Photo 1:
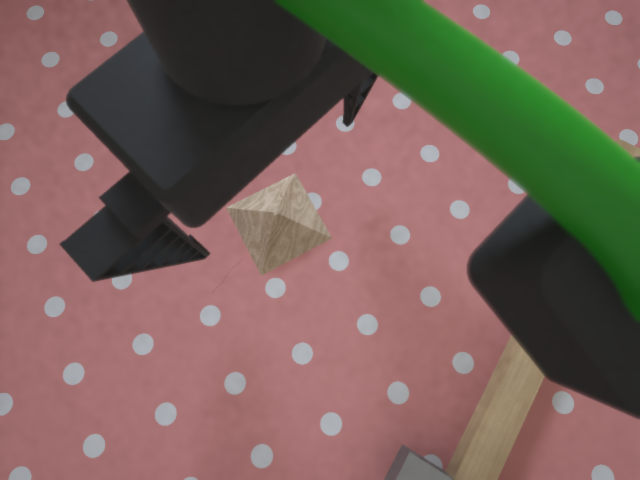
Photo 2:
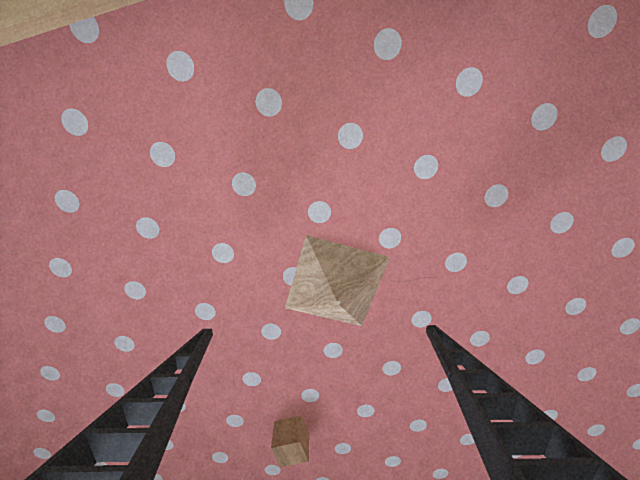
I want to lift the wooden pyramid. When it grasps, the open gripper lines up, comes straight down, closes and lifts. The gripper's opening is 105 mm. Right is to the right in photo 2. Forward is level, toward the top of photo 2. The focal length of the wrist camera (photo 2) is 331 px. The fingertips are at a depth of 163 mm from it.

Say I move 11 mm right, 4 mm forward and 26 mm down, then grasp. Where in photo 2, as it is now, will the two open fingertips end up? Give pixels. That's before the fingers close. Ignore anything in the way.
(245, 295) and (432, 292)

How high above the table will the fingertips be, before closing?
10 mm

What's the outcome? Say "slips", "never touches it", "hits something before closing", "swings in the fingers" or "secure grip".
slips

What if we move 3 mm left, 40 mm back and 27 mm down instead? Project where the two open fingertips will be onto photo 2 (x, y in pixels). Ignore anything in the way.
(228, 357) and (399, 354)

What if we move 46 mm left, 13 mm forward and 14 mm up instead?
(92, 329) and (333, 326)

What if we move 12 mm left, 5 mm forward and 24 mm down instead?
(202, 297) and (391, 294)

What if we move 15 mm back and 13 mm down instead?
(223, 339) and (415, 336)
